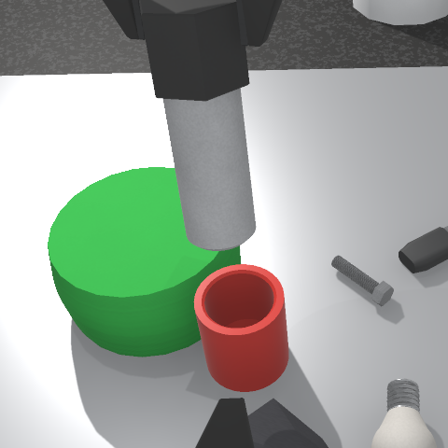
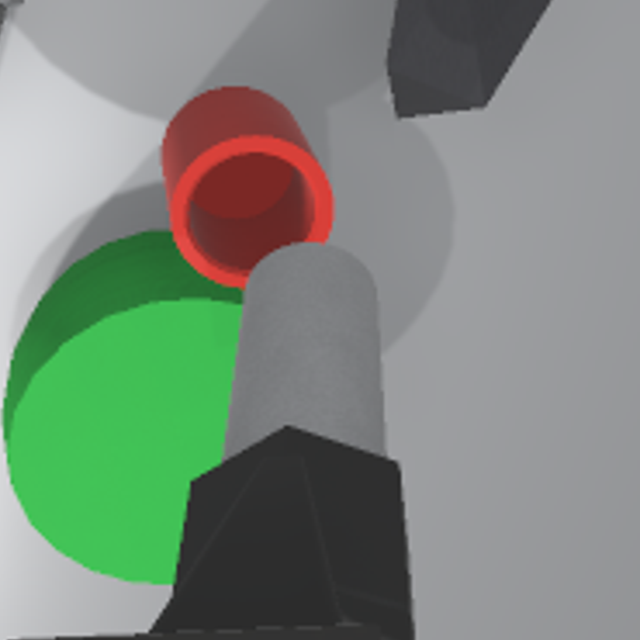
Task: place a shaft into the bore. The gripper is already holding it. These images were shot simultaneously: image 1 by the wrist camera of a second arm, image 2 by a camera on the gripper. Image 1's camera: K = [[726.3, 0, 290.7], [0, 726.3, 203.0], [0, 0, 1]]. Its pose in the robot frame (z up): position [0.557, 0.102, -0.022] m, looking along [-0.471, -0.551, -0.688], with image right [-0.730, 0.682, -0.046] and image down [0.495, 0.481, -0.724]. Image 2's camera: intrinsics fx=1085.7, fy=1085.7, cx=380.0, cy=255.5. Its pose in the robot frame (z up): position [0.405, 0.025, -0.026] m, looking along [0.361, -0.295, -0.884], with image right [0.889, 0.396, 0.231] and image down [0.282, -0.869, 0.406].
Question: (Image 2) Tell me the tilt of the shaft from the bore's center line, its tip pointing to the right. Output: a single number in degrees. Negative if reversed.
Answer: 13
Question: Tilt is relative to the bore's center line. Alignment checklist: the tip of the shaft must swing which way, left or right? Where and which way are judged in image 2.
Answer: left
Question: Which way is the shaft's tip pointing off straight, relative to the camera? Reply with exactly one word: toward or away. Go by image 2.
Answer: toward
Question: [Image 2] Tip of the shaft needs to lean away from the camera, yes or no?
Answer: Yes
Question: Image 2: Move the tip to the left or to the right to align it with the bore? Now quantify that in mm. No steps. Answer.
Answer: left, 5.0 mm
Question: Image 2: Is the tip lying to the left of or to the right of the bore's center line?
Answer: right
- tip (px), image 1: x=221, y=234
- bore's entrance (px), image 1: x=239, y=298
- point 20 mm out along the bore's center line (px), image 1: x=233, y=262
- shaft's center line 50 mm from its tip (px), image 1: x=201, y=93
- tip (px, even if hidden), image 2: x=311, y=293
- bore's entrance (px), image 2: x=253, y=214
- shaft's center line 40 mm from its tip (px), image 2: x=305, y=445
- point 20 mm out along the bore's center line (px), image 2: x=267, y=253
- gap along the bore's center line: 39.3 mm
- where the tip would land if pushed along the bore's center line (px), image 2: x=278, y=210
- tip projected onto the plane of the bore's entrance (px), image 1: x=233, y=308
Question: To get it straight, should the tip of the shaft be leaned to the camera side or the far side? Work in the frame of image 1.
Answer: Lean it 13° to the far side.
